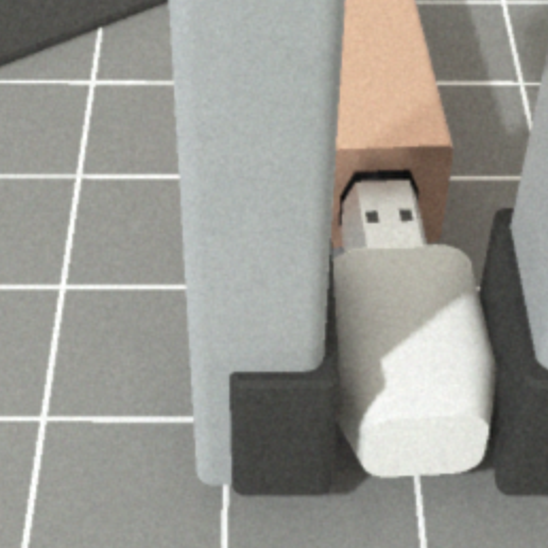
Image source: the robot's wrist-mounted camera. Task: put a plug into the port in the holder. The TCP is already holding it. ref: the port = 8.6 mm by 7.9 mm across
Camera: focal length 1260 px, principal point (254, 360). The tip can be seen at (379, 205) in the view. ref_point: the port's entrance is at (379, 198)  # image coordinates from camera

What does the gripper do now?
It's lined up and straight, so slide it straight in.

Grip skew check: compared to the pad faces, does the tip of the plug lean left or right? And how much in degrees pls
Left, 4 degrees
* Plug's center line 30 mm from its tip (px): (420, 423)
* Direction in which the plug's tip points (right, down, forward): [-0.06, -0.75, 0.65]
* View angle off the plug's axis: 43 degrees
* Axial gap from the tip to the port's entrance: 1 mm
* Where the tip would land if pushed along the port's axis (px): (377, 196)
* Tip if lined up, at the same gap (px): (381, 206)
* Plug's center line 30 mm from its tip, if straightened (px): (420, 423)
